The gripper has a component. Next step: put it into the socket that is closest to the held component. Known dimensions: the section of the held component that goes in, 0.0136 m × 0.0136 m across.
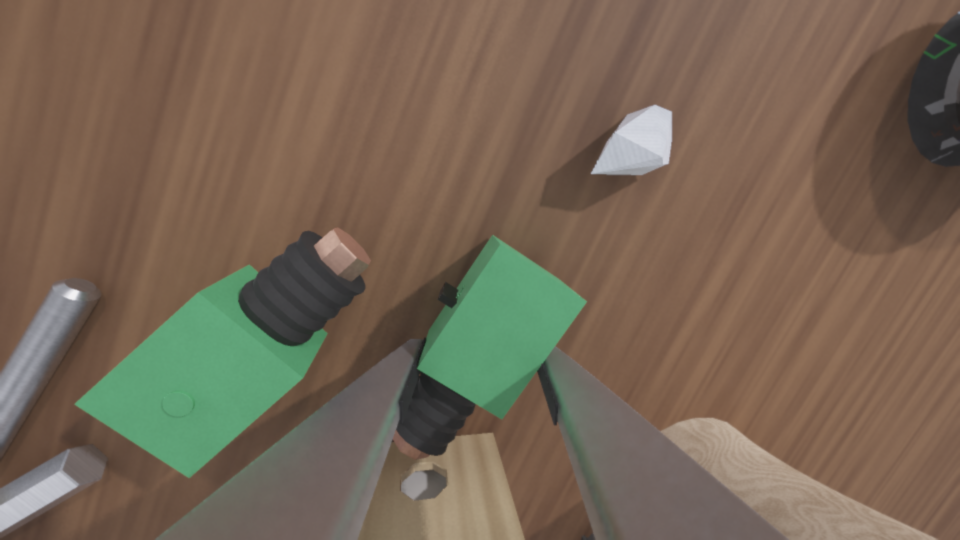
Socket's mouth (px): (424, 479)
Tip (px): (410, 442)
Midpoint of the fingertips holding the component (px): (479, 346)
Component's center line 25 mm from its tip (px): (452, 381)
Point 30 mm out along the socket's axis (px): (422, 399)
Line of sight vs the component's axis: 57°
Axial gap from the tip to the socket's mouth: 13 mm
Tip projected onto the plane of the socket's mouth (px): (411, 477)
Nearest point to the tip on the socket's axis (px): (423, 445)
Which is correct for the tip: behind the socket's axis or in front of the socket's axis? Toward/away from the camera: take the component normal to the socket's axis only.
Behind
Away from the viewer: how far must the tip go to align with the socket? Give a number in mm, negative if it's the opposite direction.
-2
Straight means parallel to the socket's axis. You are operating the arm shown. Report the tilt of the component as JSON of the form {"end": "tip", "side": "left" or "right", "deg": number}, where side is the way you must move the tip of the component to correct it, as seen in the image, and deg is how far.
{"end": "tip", "side": "right", "deg": 33}
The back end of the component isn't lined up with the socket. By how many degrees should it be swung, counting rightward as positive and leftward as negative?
-33°
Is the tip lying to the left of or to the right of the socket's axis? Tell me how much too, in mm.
Left, 4 mm
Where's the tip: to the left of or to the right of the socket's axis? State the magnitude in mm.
Left, 4 mm
